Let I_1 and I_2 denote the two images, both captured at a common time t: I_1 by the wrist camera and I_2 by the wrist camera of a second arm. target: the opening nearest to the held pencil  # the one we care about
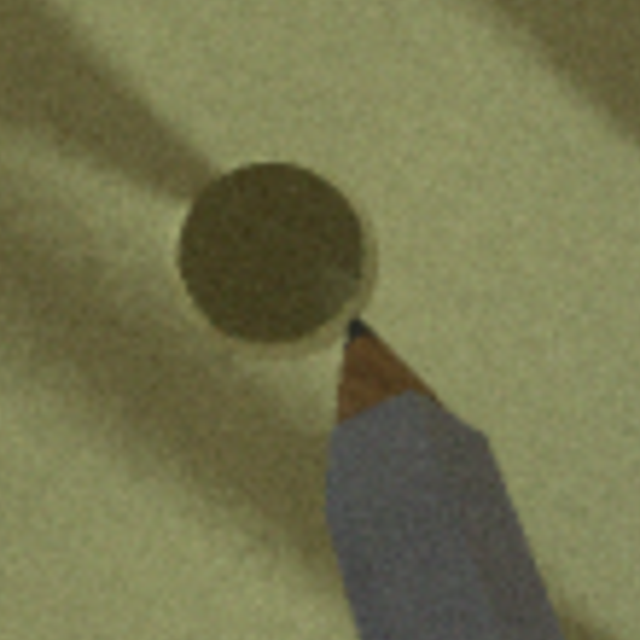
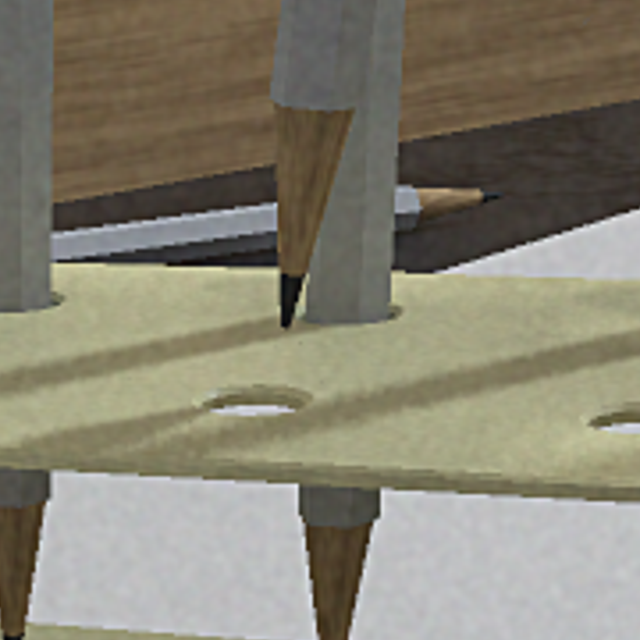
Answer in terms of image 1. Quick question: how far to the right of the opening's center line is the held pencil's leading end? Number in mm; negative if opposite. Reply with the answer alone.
+3.4
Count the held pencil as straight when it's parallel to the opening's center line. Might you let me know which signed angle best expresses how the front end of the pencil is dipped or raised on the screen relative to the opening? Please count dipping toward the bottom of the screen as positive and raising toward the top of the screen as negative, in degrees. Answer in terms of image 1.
-5°
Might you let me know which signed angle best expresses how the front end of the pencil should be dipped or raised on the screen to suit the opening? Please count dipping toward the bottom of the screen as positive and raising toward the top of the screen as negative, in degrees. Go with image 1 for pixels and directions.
+5°
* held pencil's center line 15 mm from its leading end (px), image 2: (310, 143)
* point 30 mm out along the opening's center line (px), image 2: (264, 26)
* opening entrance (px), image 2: (253, 399)
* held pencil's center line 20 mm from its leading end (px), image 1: (410, 489)
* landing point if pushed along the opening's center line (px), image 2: (283, 390)
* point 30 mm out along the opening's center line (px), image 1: (327, 437)
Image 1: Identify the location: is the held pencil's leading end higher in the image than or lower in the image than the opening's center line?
lower
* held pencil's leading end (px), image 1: (356, 324)
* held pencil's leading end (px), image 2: (285, 327)
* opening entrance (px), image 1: (273, 258)
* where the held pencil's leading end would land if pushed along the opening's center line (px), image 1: (345, 296)
